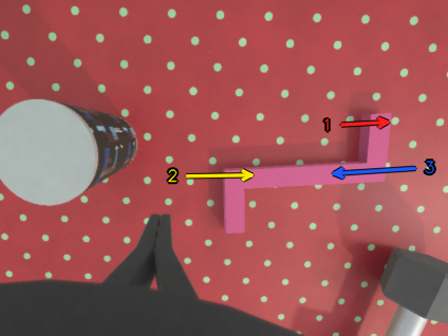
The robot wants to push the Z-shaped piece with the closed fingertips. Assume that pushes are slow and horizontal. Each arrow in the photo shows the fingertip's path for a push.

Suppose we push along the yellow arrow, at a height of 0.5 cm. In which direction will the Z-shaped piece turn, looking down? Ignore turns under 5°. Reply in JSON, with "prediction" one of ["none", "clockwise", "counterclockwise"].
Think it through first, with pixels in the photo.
The push goes from (187, 176) to (251, 175).
In the photo, it goes mostly right.
The center of mass is at (301, 175).
The push's line passes through the center of mass.
Pushing right, through the center of mass, slides it with almost no turn.
Answer: {"prediction": "none"}
